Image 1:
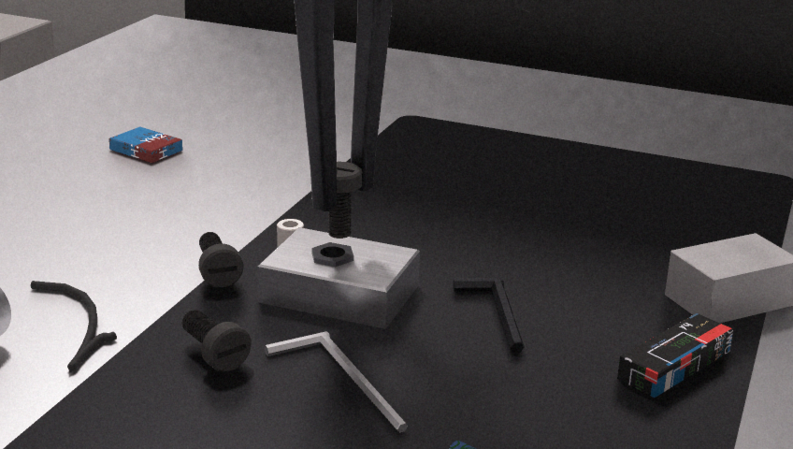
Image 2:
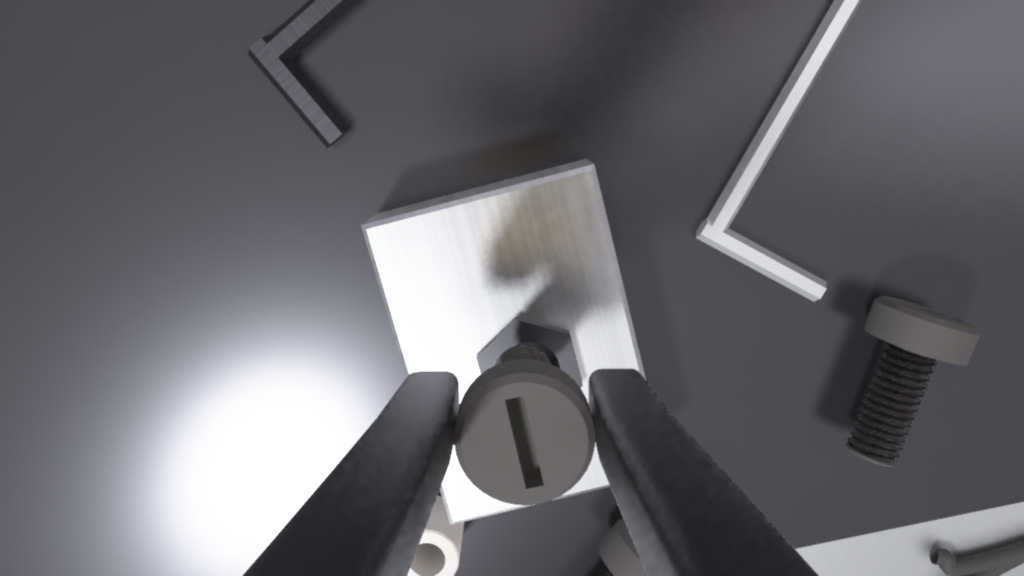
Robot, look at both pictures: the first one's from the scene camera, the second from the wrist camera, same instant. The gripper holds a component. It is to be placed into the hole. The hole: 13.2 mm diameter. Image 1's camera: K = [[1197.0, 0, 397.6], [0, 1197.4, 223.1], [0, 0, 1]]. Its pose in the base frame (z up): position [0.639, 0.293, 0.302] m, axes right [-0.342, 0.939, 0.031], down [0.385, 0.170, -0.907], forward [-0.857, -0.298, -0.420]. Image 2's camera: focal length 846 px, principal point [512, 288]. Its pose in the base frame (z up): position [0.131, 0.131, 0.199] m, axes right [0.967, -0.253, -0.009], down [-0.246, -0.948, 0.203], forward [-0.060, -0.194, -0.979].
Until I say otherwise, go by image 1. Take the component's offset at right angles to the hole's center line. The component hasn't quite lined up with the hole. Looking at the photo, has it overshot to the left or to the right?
It has overshot to the right.
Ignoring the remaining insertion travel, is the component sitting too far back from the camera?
No.
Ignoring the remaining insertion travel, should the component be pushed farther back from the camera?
Yes.
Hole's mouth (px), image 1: [332, 252]
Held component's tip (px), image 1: [339, 234]
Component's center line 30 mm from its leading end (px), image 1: [339, 180]
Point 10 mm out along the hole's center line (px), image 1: [332, 234]
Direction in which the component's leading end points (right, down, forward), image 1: [-0.02, 0.91, 0.42]
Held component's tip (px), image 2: [522, 372]
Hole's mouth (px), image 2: [529, 371]
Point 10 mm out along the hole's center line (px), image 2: [530, 386]
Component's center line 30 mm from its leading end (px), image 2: [524, 428]
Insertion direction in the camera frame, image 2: [0.01, -0.20, 0.98]
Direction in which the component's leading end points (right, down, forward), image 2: [0.01, -0.21, 0.98]
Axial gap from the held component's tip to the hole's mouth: 10.8 mm
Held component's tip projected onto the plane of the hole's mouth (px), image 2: [522, 356]
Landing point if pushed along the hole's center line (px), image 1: [339, 252]
